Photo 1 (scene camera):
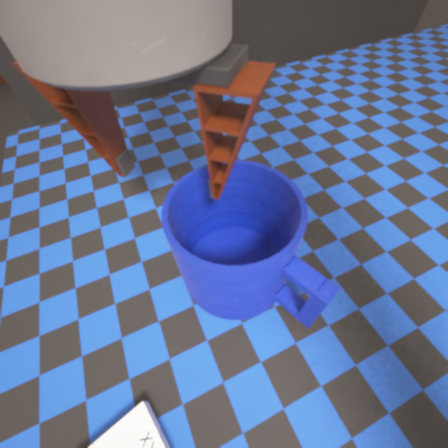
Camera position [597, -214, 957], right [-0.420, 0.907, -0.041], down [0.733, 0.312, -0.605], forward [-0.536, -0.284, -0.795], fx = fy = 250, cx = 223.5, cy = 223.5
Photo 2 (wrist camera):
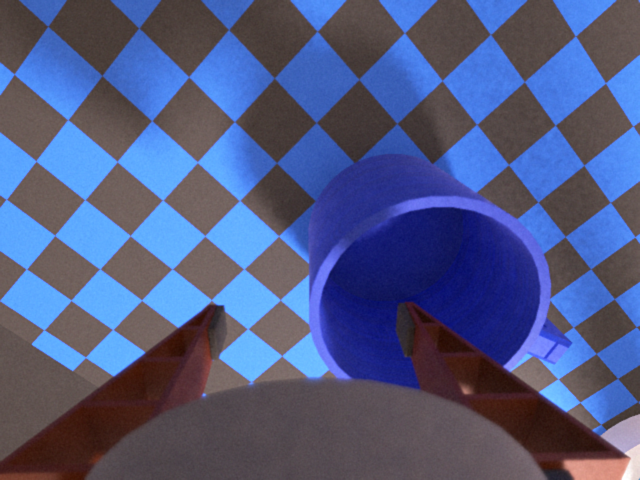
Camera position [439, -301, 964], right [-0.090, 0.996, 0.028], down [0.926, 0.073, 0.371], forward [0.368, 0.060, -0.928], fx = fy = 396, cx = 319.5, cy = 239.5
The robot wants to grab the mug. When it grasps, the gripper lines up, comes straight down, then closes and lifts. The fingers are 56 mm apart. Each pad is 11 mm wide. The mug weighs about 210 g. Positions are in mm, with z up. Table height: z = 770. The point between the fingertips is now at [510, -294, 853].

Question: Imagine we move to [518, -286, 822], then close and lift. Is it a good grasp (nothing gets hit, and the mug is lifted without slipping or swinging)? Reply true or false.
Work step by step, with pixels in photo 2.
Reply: Open fingertips: [260, 295] and [397, 293]
Their height above the table: 52 mm
Way in: clear.
The fingers overlap it by 25 mm from their tips.
Width at the pads: 4 mm
Once gripped, the pads press on it head-on.
Weight: about 210 g
Center of mass: [411, 263], 45 mm horizontally from the middle of where it's gripped
The pads can hold that.
Answer: true

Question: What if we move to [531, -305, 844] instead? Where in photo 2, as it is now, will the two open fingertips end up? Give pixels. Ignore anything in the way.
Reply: [199, 350] and [352, 348]

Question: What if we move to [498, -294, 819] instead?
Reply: [242, 243] and [383, 242]

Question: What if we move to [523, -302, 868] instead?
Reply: [189, 380] and [373, 377]

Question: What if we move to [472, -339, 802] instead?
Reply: [137, 160] and [276, 160]
